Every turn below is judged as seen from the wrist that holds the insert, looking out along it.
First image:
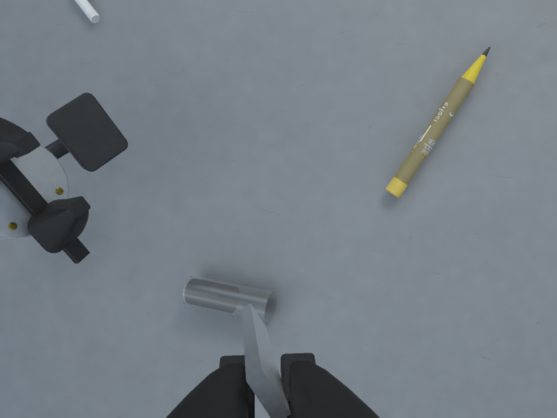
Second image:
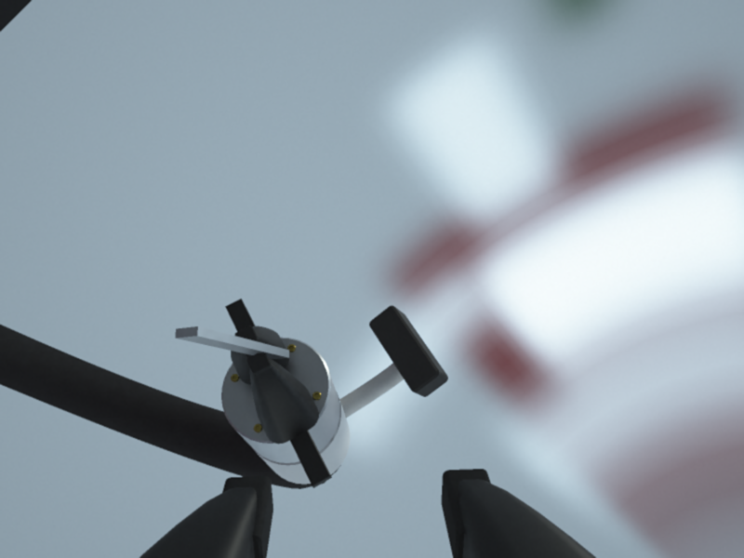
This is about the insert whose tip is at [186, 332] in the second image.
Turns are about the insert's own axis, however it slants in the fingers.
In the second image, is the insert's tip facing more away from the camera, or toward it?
toward

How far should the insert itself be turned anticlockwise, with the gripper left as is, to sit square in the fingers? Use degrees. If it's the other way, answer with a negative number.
-32
